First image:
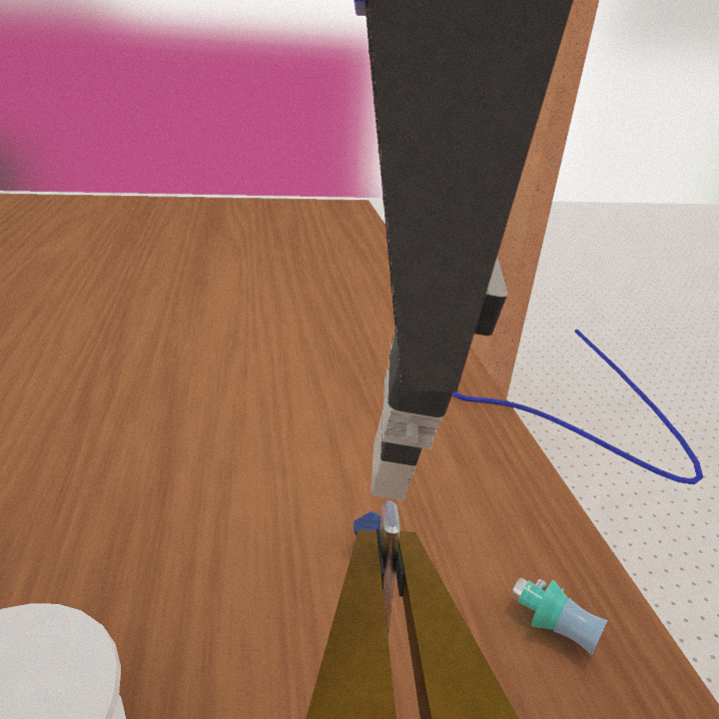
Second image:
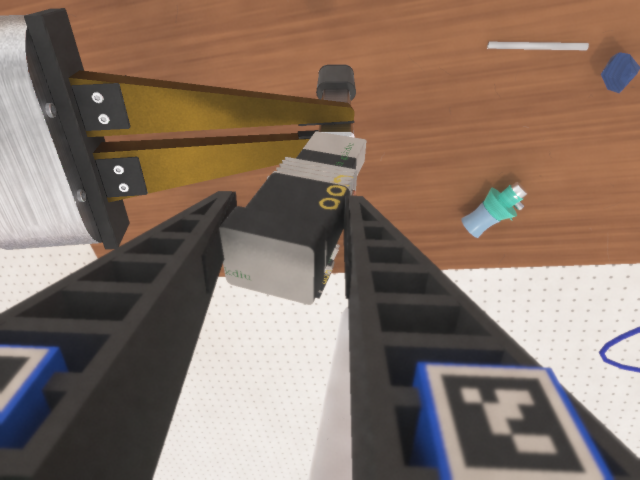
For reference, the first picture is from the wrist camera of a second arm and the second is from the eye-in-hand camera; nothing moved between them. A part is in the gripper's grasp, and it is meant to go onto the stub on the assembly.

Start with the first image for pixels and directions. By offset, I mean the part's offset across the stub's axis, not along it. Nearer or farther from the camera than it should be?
farther
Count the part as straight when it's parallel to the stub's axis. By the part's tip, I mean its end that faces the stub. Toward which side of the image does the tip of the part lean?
Left
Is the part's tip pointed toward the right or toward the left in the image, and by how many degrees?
Toward the left, 8°
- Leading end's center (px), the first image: (388, 470)
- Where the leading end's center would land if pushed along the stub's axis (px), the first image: (384, 510)
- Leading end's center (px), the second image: (340, 146)
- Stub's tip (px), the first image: (391, 513)
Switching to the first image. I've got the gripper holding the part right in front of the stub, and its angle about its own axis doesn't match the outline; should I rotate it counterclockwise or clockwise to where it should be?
Rotate it 3° counterclockwise.
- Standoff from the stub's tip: 13.4 mm
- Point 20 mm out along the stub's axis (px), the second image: (336, 158)
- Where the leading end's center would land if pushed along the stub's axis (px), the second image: (339, 133)
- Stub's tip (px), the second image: (336, 138)
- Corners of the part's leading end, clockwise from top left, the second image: (315, 130), (366, 139), (364, 162), (315, 153)
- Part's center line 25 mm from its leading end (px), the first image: (407, 407)
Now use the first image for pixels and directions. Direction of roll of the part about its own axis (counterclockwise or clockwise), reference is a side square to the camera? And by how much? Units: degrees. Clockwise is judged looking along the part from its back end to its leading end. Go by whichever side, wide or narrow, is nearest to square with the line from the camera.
Counterclockwise, 11°
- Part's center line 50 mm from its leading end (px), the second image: (292, 225)
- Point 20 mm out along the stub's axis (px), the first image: (397, 453)
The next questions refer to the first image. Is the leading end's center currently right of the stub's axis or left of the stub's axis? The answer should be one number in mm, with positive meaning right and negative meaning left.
-2.0
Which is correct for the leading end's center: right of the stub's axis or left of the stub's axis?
Left
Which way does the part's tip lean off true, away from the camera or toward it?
Away
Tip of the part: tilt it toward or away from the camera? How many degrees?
Toward, 16°
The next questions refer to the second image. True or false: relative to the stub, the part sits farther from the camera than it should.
False
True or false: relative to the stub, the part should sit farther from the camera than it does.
True
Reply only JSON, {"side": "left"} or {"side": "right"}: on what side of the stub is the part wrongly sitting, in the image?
{"side": "right"}
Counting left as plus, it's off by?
-1.5 mm
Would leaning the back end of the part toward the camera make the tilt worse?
No
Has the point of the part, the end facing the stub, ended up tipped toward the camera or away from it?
Toward the camera
